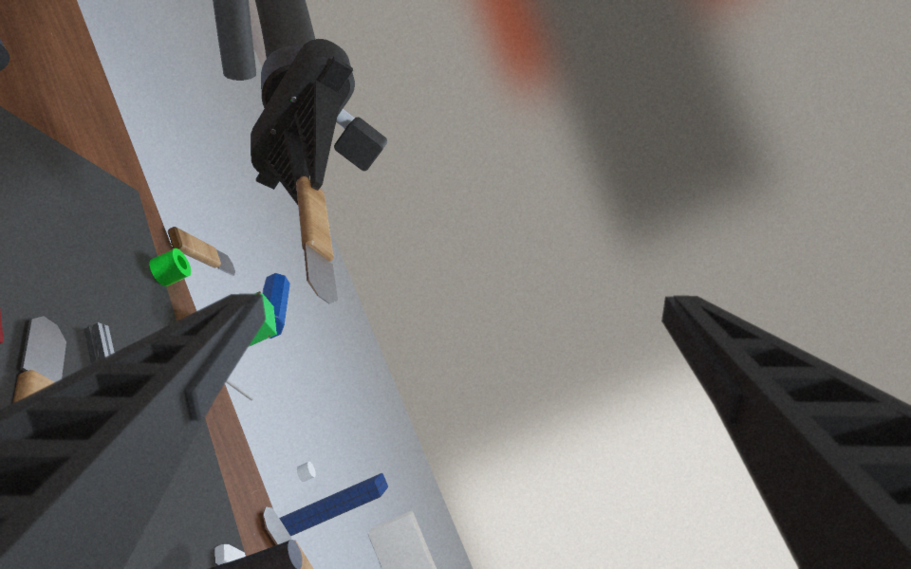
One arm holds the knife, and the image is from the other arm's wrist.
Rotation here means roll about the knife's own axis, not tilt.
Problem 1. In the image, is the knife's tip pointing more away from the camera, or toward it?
toward
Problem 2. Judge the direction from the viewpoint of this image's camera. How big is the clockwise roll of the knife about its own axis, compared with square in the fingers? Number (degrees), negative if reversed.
16
